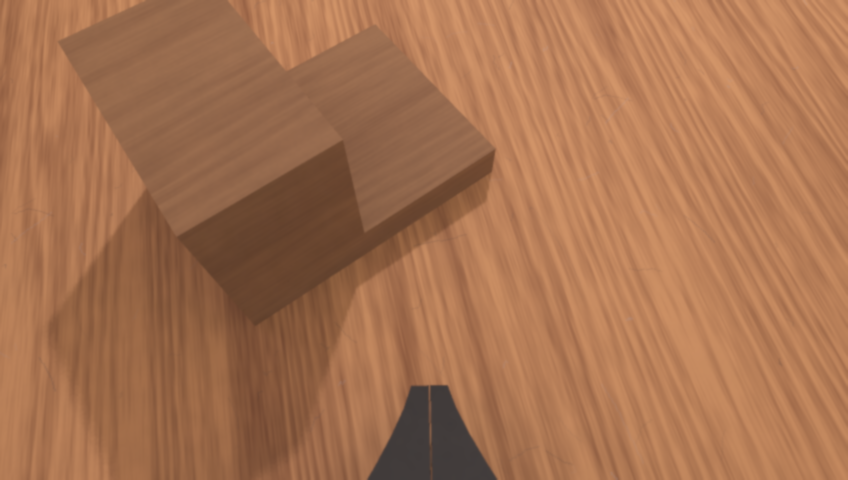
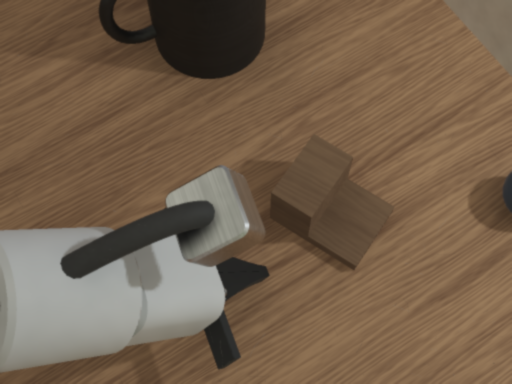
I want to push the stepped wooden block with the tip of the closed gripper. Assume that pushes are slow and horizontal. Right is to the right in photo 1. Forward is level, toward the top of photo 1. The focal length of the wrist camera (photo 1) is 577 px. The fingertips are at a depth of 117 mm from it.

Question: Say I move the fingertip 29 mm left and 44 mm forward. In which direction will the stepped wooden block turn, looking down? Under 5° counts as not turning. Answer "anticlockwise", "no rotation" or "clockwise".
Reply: no rotation
